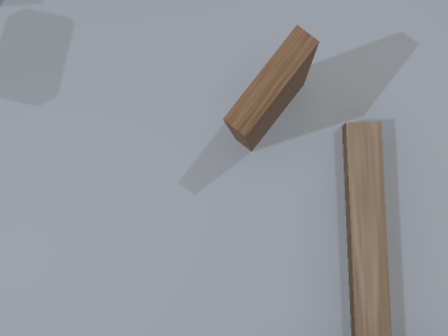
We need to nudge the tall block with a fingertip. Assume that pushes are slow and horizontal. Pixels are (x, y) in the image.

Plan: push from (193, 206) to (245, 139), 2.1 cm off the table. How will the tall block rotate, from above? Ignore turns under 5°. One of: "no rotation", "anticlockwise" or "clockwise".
no rotation
